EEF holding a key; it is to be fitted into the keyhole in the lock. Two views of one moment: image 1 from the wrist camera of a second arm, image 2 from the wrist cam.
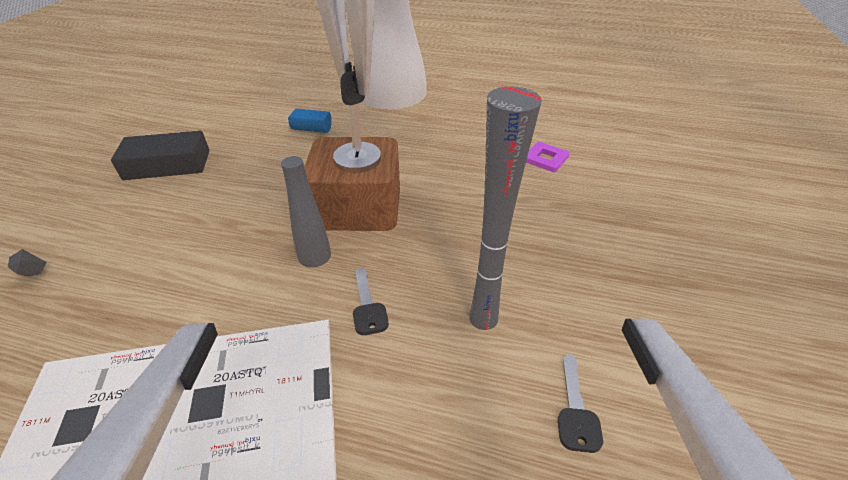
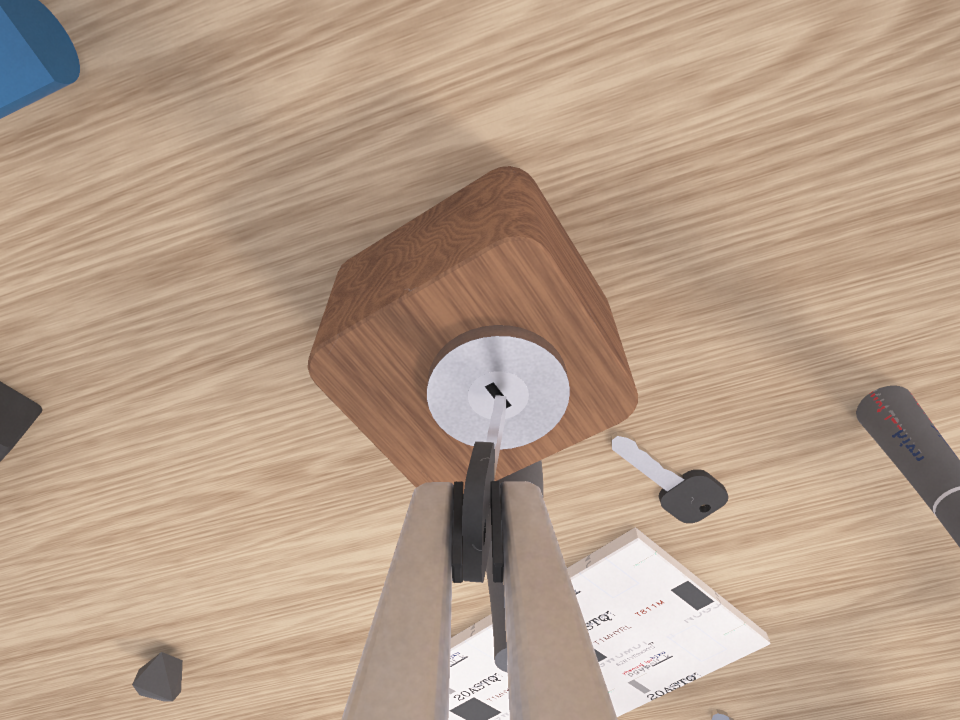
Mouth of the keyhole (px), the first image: (357, 154)
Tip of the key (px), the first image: (357, 150)
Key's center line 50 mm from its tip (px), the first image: (352, 72)
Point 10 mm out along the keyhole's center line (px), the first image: (355, 141)
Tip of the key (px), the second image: (501, 401)
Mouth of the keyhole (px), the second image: (498, 396)
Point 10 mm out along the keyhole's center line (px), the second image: (499, 425)
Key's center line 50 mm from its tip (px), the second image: (472, 545)
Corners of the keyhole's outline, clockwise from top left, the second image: (484, 386), (493, 381), (512, 405), (503, 410)
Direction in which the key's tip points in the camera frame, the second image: [0.11, -0.39, 0.92]
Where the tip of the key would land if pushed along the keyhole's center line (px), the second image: (501, 394)
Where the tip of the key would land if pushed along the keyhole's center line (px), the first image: (358, 154)

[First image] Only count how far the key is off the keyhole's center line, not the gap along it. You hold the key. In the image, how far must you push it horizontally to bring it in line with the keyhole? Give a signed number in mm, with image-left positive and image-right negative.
+1 mm

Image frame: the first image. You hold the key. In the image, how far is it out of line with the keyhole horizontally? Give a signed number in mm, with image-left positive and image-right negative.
-1 mm

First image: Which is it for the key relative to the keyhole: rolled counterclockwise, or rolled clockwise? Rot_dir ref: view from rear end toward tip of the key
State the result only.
Clockwise

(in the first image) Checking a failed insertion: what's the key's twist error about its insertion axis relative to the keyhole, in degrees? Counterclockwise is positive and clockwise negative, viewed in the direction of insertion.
-32.3°

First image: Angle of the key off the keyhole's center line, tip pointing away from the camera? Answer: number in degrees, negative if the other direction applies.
-13.6

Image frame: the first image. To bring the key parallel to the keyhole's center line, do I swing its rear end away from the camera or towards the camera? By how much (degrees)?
Towards, 13.6°

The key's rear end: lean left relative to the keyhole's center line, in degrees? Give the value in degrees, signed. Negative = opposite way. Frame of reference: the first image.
-2.7

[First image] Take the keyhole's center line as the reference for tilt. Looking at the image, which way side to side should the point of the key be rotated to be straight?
Right

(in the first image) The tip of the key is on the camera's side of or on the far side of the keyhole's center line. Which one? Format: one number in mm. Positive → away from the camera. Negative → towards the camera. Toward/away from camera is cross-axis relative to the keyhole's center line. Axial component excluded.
0

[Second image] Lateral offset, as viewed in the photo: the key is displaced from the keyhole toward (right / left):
Right

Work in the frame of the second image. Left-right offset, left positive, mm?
-1 mm
